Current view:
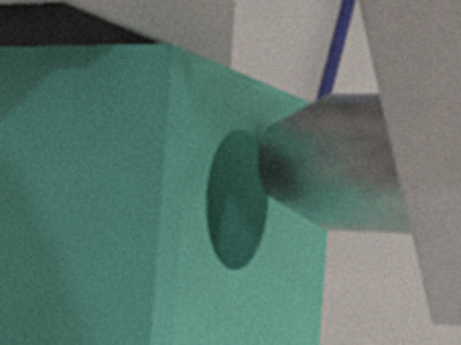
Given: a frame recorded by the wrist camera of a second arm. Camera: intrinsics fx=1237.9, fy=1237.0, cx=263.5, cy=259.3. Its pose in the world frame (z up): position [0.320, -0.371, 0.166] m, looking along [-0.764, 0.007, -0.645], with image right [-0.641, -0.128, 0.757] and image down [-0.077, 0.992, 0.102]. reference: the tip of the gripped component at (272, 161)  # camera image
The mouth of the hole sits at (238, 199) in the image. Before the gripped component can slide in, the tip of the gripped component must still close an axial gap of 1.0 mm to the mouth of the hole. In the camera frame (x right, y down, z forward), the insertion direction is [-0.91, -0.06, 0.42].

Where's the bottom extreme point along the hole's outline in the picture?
(236, 270)
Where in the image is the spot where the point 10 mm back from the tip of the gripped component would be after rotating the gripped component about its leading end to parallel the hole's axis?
(378, 163)
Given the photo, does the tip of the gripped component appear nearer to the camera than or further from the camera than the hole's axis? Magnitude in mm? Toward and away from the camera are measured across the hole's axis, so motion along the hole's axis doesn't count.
Further, 5 mm
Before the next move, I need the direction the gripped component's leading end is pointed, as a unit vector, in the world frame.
[0.27, 0.07, -0.96]
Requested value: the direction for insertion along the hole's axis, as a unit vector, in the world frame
[0.26, 0.06, -0.96]
